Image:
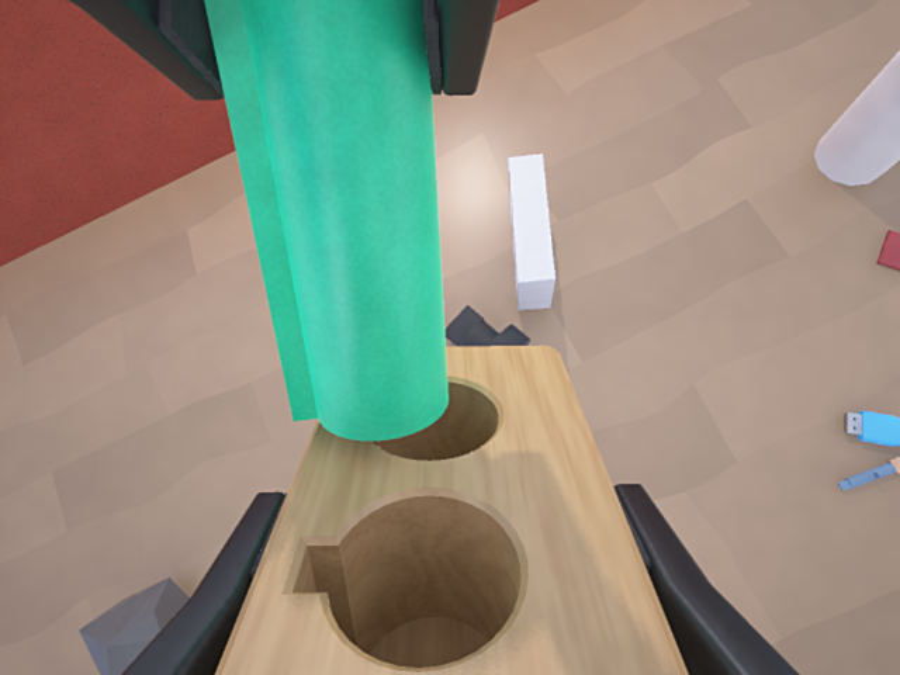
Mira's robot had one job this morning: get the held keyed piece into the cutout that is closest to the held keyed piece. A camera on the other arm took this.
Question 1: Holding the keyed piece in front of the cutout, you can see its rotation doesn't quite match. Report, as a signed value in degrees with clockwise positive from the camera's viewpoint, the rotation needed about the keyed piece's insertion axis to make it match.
+9 degrees

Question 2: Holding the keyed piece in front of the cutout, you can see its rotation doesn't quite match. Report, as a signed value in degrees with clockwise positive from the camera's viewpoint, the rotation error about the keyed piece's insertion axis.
-9 degrees

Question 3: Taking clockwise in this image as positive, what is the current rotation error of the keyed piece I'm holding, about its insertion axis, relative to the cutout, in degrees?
-9°

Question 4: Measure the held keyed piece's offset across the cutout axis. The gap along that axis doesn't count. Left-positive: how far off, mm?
10.0 mm

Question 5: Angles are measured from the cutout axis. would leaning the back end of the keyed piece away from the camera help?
no
